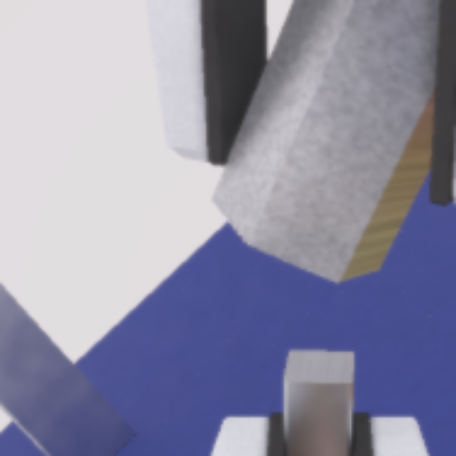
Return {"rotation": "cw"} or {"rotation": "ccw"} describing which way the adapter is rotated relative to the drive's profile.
{"rotation": "cw"}
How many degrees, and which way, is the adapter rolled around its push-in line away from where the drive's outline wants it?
27° clockwise.
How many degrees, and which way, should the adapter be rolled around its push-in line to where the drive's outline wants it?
27° counterclockwise.
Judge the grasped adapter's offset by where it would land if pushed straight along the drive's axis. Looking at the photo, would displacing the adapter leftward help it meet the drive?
No
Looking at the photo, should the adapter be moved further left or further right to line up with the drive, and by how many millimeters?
Further right, 3 mm
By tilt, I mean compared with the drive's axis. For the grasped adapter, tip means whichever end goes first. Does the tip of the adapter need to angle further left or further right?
Further right
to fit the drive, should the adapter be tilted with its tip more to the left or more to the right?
right
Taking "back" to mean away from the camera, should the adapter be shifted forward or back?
back
